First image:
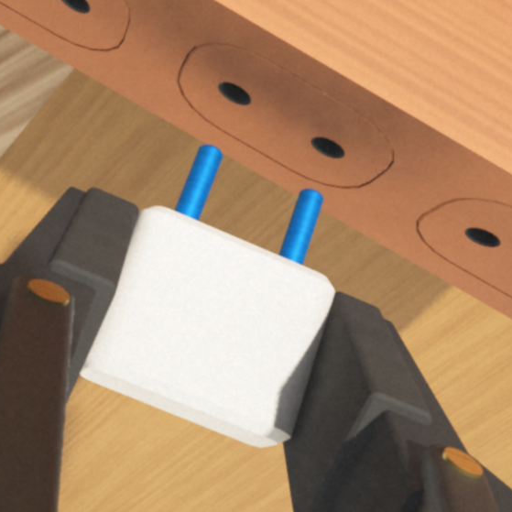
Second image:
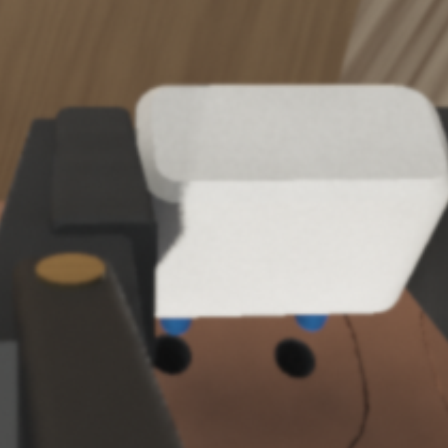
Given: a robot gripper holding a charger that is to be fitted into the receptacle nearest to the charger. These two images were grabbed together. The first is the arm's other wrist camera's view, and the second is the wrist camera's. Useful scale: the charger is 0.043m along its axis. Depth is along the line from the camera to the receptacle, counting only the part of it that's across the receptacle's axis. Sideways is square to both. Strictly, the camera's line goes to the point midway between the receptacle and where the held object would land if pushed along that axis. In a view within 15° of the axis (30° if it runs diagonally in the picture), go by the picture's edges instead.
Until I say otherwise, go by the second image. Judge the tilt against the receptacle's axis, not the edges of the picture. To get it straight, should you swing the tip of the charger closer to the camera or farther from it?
closer
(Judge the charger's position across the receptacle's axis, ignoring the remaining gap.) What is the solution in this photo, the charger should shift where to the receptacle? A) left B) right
B
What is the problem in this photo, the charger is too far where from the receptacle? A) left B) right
A
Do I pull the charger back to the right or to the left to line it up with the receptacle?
right
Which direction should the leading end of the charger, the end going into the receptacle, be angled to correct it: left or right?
left
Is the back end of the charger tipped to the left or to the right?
left
